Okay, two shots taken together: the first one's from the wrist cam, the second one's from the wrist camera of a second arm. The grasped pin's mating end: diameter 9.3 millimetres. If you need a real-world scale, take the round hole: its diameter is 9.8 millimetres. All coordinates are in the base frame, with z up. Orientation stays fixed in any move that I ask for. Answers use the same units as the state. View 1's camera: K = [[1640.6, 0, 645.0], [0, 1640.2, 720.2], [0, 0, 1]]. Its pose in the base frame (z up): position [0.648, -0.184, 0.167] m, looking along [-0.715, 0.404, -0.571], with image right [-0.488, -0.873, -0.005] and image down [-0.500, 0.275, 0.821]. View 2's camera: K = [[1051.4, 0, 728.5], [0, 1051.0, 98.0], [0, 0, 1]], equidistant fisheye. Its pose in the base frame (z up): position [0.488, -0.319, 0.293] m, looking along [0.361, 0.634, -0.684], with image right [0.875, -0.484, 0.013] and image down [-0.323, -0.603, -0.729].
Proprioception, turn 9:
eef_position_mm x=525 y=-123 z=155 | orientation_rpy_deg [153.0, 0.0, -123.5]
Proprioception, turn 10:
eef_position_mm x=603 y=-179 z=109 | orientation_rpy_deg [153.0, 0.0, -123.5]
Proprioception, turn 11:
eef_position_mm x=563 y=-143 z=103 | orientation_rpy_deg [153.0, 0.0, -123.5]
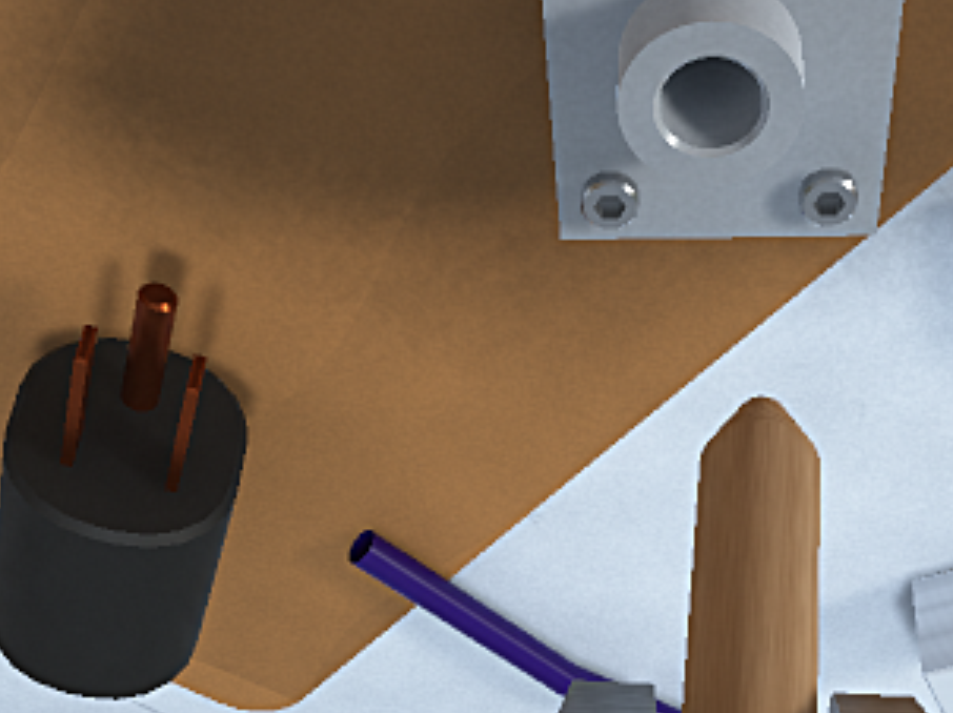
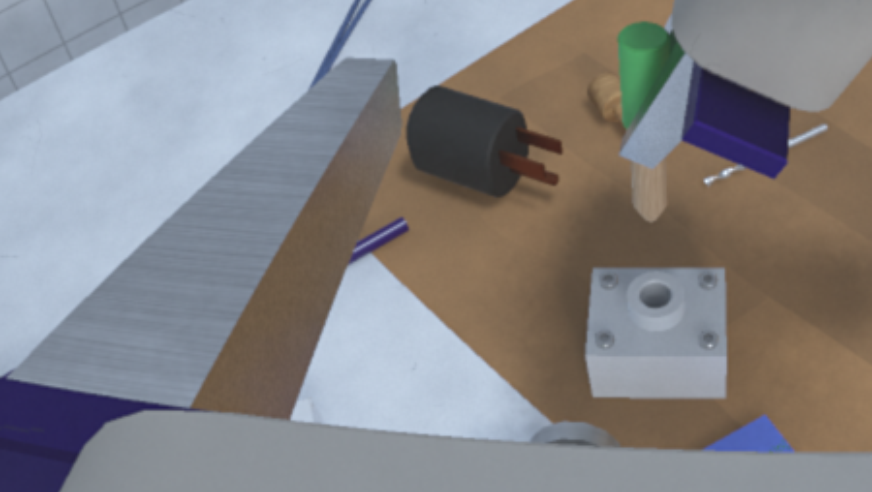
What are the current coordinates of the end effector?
x=563 y=-143 z=103
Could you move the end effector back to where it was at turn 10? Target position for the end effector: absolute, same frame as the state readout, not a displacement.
x=603 y=-179 z=109
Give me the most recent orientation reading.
[153.0, 0.0, -123.5]
